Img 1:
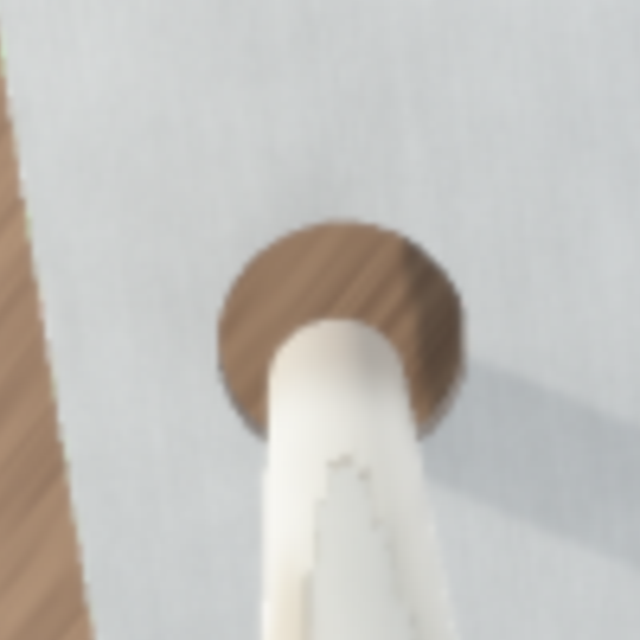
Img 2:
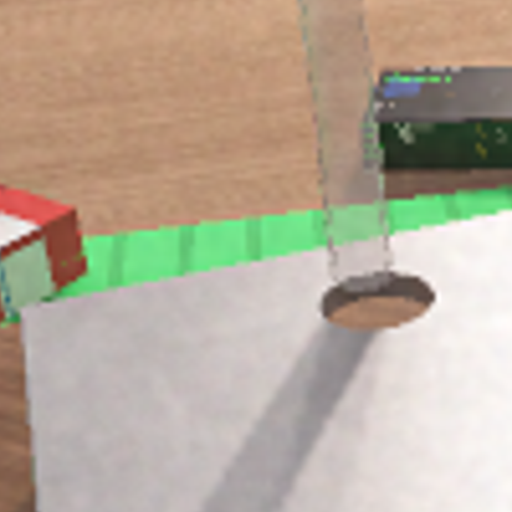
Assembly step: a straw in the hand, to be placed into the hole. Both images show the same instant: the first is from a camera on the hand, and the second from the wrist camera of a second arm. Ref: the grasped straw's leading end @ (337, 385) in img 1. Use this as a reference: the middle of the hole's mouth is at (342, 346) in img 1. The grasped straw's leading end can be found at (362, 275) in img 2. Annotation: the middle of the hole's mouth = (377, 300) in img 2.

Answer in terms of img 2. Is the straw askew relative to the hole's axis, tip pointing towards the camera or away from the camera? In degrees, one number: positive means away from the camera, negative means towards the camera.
0
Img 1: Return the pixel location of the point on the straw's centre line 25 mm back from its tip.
(343, 464)
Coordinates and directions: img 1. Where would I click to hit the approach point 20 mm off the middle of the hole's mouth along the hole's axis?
(349, 402)
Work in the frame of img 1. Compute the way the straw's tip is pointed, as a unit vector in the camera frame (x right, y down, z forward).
[0.00, -0.21, 0.98]
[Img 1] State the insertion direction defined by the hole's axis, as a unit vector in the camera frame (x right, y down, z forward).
[0.00, -0.21, 0.98]
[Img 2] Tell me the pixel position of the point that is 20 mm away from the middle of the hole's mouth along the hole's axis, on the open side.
(366, 199)
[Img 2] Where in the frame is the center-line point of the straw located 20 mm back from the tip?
(350, 173)
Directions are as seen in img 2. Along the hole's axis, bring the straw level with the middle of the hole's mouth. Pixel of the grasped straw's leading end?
(365, 300)
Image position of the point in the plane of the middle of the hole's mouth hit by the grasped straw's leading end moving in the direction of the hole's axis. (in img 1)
(335, 371)
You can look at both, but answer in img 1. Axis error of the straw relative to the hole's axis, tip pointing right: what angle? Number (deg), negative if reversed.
0
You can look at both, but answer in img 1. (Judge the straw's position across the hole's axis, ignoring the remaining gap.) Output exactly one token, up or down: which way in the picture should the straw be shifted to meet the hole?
up
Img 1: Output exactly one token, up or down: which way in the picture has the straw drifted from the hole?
down
